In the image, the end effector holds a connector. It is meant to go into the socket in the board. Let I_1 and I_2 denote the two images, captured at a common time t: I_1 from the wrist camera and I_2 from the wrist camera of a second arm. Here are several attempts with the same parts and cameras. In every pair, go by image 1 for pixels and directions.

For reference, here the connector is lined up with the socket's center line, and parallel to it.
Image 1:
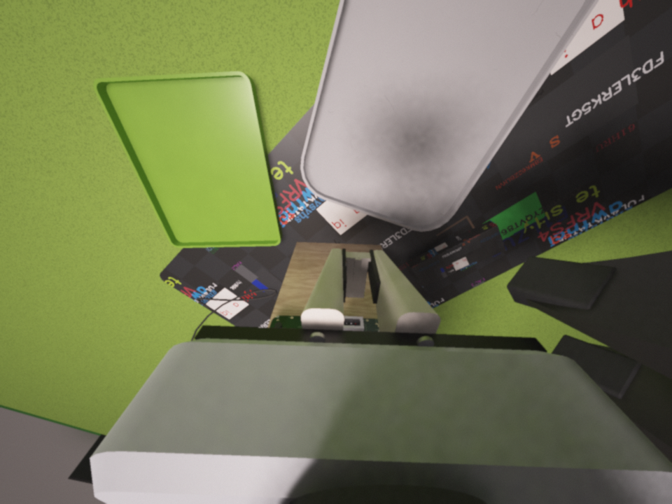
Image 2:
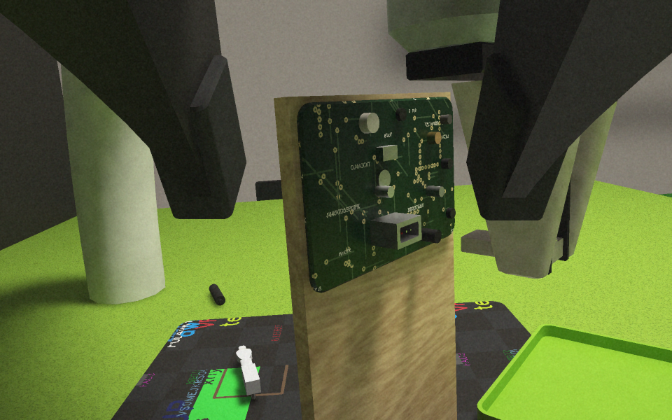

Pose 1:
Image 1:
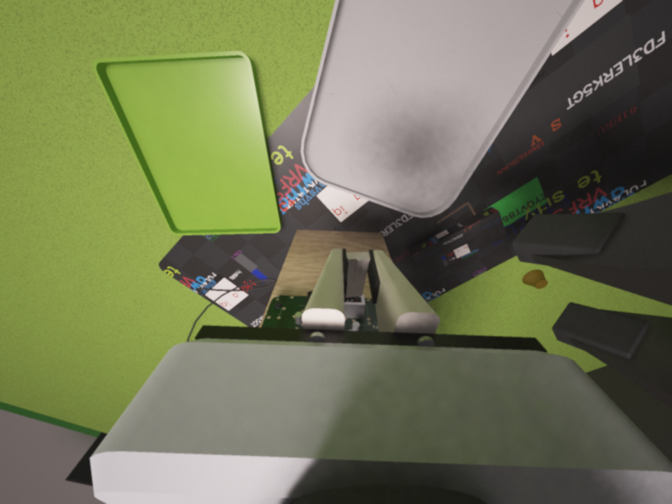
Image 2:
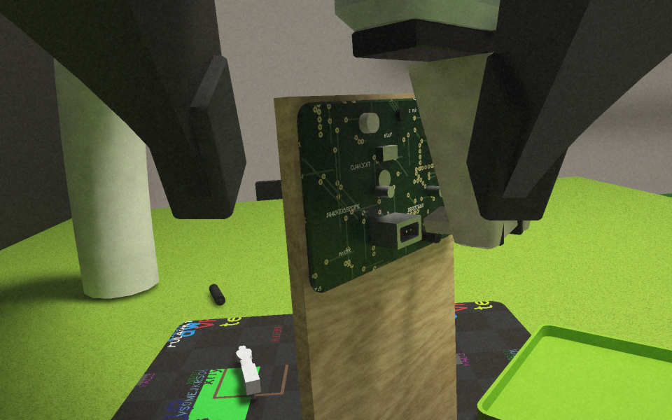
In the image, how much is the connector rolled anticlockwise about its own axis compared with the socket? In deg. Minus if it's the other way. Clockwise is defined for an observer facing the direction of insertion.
13

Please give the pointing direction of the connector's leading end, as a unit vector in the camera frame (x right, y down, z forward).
[-0.08, 0.83, 0.55]

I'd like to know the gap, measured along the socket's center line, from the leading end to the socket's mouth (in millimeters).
9.8 mm

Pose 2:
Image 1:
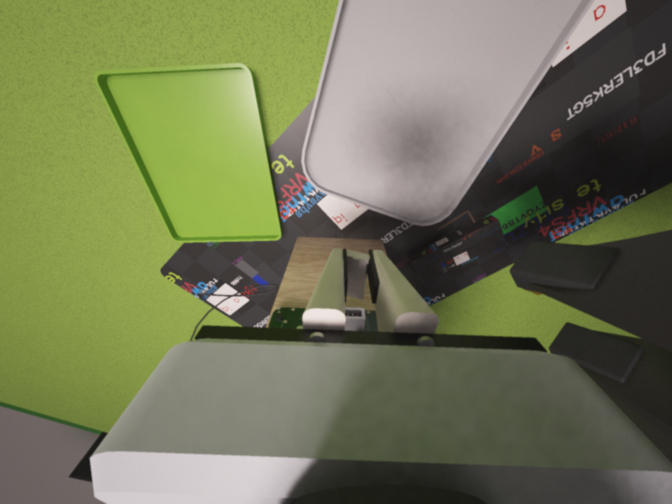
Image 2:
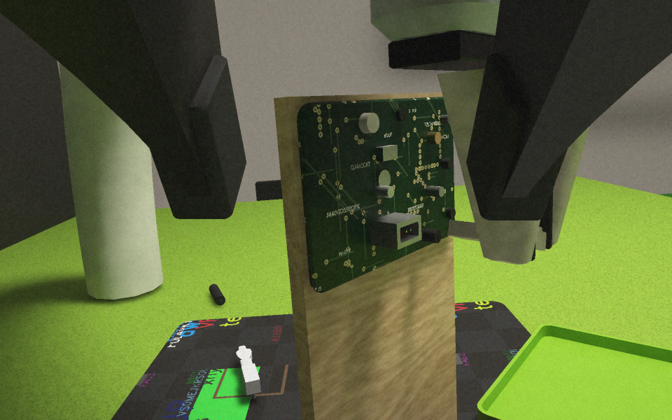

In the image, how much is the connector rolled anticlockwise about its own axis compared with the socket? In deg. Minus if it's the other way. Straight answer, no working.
-20

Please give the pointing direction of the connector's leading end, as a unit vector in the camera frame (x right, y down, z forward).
[-0.03, 0.85, 0.53]

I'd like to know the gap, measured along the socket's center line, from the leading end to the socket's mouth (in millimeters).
19.4 mm
